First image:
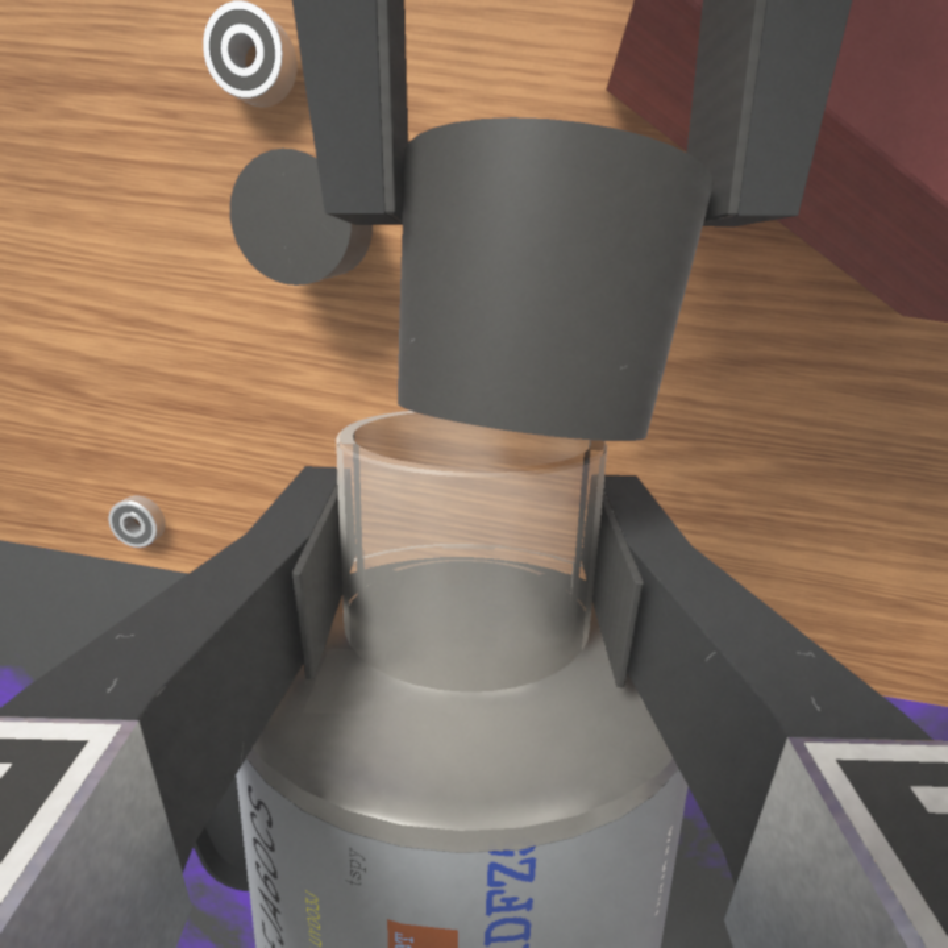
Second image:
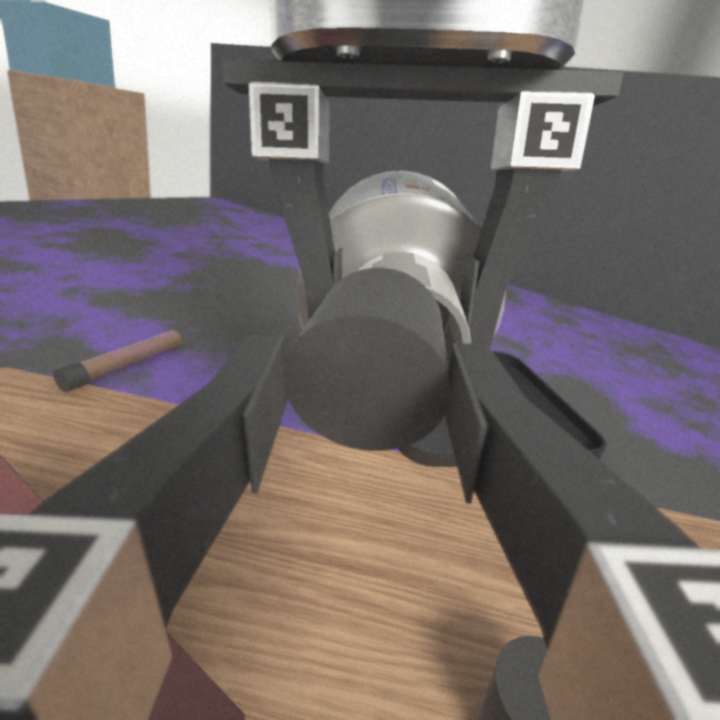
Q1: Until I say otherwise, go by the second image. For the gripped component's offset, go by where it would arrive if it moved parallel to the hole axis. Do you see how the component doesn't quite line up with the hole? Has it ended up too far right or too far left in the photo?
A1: It's ended up too far left.

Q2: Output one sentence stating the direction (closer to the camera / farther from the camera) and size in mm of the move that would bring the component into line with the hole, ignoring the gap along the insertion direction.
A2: Move it 9.6 mm farther from the camera.

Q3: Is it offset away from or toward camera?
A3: Toward

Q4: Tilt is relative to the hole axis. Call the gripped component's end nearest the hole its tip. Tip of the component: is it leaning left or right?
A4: Right.

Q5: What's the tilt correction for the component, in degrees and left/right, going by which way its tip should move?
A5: 6° left

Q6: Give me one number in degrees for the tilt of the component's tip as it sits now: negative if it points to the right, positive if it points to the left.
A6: -6°

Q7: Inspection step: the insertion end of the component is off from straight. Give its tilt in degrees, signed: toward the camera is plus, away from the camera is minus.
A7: 5°

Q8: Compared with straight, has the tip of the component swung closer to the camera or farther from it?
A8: closer

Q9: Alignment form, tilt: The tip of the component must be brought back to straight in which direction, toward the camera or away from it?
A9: The tip must be brought back 5° away from the camera.
